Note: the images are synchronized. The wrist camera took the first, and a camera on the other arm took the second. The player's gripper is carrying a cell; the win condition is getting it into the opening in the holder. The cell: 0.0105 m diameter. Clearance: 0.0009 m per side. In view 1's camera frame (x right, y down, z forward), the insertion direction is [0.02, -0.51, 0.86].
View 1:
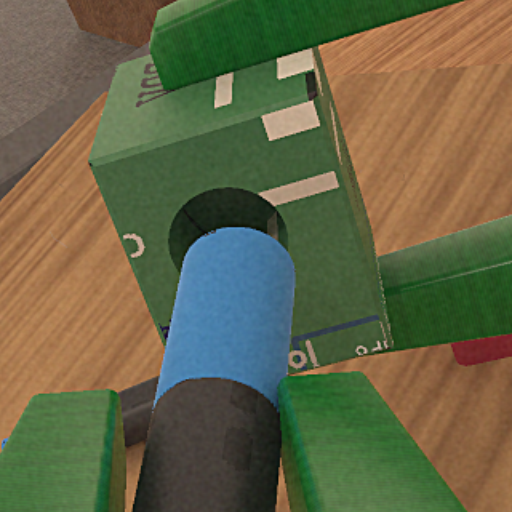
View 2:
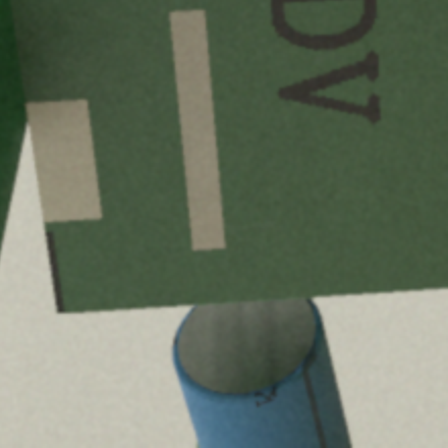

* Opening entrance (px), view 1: (228, 243)
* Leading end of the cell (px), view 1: (239, 271)
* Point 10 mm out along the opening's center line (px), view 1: (226, 289)
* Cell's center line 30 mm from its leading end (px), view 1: (204, 509)
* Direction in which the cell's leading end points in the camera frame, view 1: [0.09, -0.63, 0.77]
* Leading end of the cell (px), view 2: (246, 335)
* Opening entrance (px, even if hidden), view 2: (271, 170)
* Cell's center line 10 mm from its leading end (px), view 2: (272, 428)
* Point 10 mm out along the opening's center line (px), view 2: (279, 289)
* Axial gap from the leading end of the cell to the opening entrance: 12 mm
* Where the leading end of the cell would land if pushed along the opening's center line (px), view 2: (235, 192)
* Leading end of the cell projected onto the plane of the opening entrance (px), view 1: (240, 217)
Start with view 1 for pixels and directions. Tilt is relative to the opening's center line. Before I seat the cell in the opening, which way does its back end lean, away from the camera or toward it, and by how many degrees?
Away from the camera, by 9 degrees.
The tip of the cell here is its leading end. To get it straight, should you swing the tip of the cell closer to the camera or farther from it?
farther
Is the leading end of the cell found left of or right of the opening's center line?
Right
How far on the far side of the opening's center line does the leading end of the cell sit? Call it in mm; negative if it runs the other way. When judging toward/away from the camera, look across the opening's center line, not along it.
-3
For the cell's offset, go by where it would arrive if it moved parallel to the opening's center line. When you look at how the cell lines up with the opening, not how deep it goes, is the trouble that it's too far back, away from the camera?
No
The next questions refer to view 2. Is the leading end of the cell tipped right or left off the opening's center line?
Left
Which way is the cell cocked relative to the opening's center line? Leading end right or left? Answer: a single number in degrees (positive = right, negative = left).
-7
